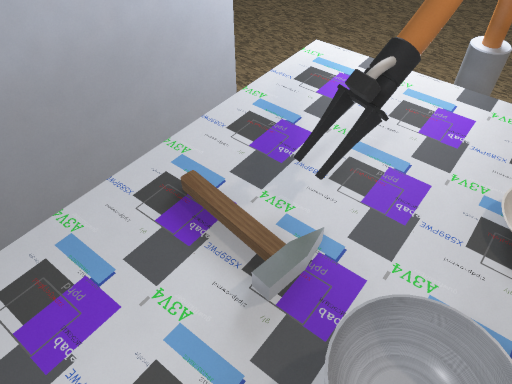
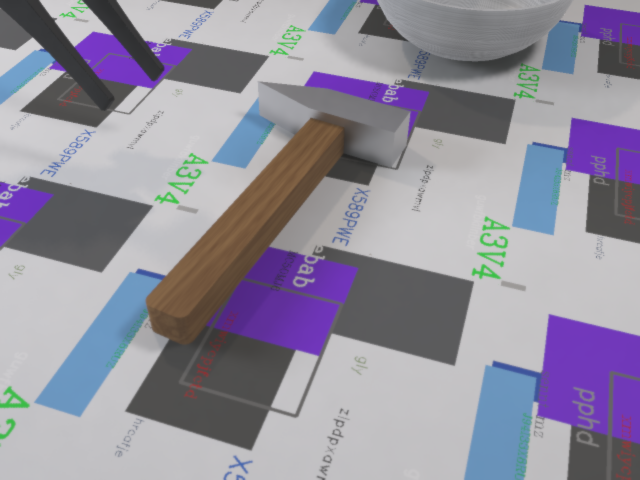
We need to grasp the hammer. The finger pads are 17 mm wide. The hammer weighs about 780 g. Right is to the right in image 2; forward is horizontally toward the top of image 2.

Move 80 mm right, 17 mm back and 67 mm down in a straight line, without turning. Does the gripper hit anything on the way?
Yes
